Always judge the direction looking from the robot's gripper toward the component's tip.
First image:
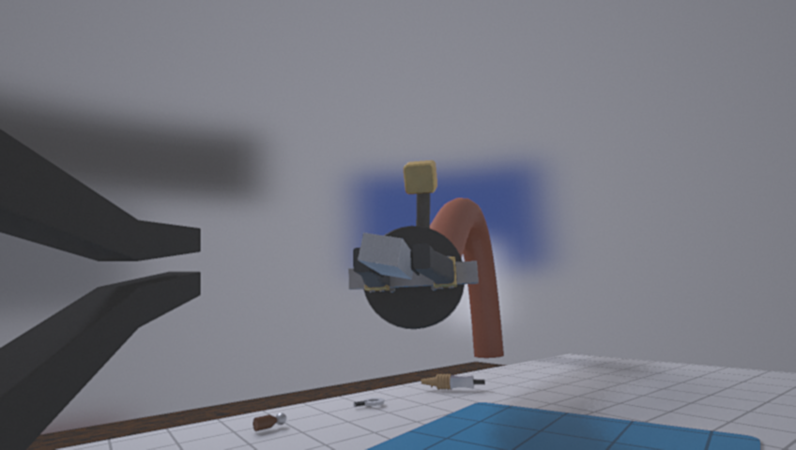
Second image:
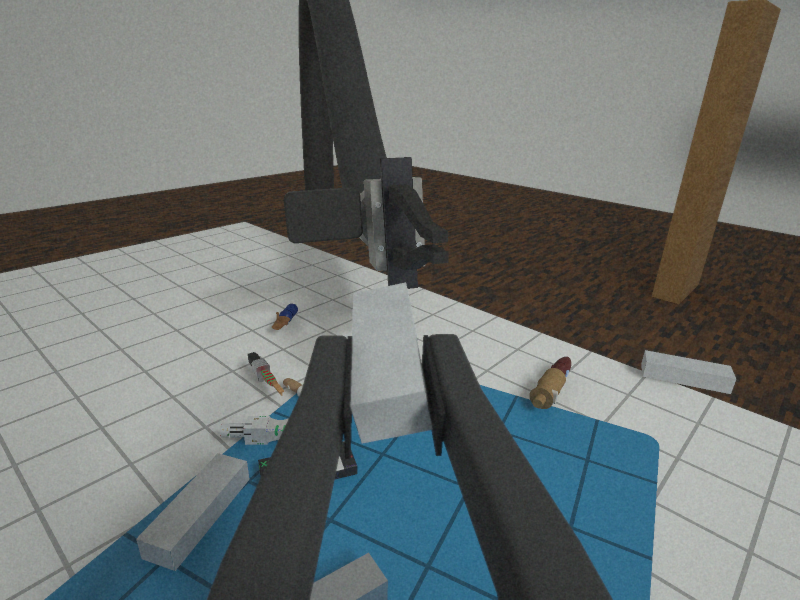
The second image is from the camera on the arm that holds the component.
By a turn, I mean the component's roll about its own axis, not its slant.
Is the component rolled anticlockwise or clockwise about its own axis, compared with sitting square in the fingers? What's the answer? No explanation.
anticlockwise
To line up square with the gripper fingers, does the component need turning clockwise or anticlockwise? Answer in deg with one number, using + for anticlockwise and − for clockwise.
-13
